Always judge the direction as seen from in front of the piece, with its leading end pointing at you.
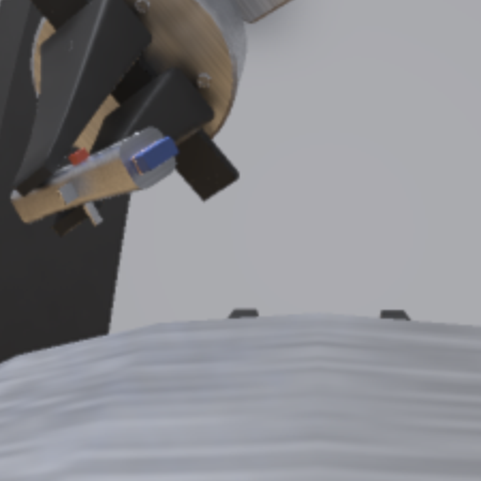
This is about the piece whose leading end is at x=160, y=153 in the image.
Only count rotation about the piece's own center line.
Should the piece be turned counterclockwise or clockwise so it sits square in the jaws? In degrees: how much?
Counterclockwise, 14.1°

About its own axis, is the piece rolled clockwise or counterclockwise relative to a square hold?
Clockwise
